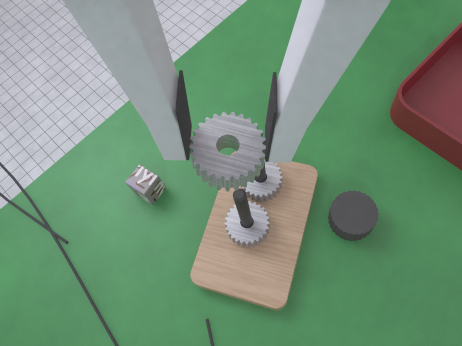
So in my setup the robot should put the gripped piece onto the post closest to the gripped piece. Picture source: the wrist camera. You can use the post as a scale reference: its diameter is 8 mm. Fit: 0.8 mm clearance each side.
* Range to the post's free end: 24.1 cm
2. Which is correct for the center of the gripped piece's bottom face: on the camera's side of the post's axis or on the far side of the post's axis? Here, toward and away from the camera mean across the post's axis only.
Camera's side
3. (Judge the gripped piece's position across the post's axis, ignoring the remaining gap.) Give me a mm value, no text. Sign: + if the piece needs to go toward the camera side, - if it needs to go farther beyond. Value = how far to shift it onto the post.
-9
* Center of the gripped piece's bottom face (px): (228, 157)
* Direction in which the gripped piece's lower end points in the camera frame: [0.00, 0.41, 0.91]
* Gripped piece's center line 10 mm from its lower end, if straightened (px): (224, 146)
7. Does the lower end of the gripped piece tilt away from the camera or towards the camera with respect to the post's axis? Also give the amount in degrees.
Away, 2.3°
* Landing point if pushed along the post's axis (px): (242, 208)
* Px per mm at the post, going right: 1.7
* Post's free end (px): (239, 194)
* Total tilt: 6.9°
